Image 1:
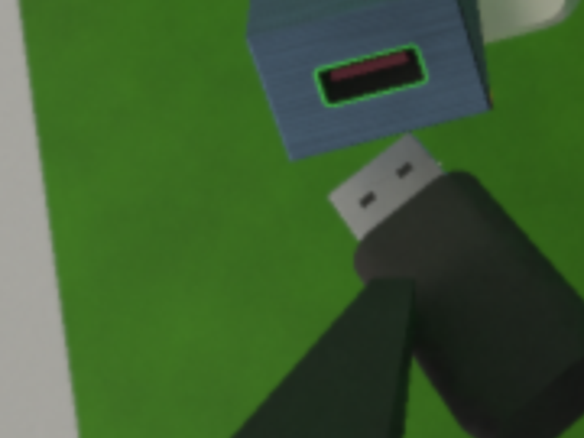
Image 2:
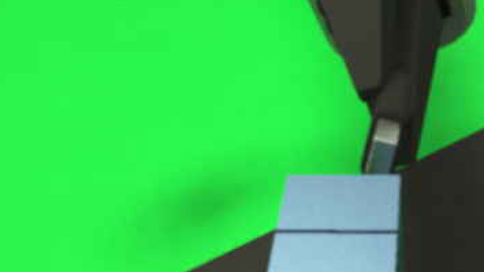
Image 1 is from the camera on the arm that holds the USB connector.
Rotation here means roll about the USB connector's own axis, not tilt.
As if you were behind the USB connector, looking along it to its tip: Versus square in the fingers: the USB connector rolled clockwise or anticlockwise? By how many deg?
32° anticlockwise
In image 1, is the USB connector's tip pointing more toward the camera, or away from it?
away
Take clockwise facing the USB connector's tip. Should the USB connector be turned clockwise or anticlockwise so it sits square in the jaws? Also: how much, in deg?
32° anticlockwise
